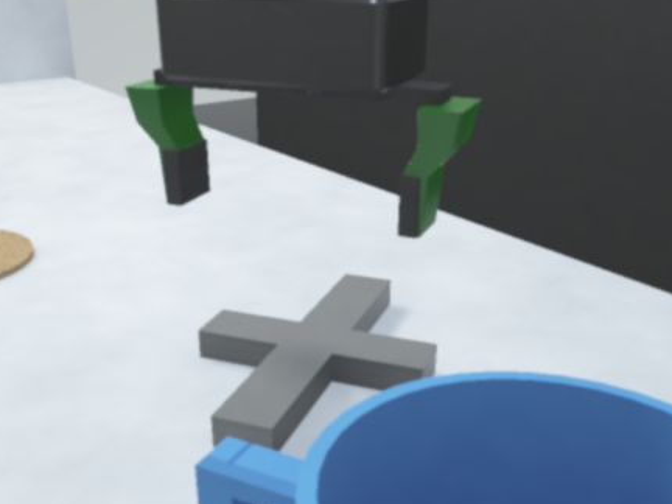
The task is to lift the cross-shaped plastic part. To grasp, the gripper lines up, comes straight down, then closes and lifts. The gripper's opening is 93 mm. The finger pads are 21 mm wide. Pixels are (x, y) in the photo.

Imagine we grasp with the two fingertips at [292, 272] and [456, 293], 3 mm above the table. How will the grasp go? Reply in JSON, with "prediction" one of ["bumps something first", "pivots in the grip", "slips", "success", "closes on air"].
{"prediction": "closes on air"}
